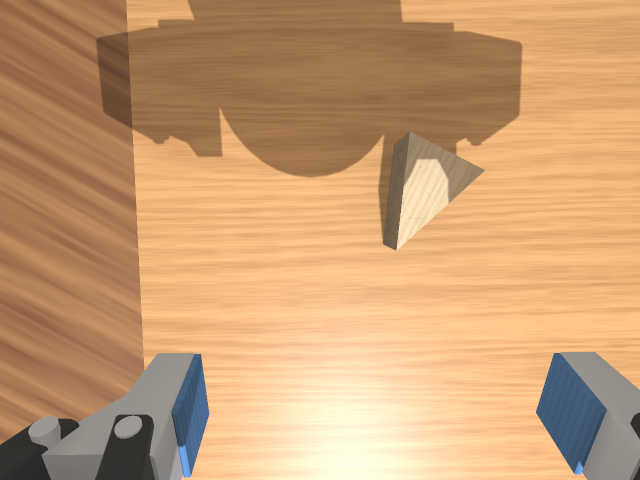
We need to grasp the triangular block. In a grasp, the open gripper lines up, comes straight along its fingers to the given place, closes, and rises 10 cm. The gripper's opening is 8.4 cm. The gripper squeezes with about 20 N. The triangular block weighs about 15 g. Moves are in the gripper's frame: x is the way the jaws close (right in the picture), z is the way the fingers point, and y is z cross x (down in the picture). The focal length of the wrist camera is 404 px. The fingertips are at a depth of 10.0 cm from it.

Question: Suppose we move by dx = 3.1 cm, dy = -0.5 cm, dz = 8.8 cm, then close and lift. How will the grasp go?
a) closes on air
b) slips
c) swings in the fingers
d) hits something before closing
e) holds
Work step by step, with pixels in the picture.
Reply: Open fingertips: [322, 229] and [512, 229]
Their height above the table: 1.6 cm
Way in: clear.
The fingers overlap it by 1.8 cm from their tips.
Width at the pads: 1.4 cm
Once gripped, the pads press on it about 20° from head-on.
Weight: about 15 g
Center of mass: [419, 186]
The pads can hold that.
Answer: e
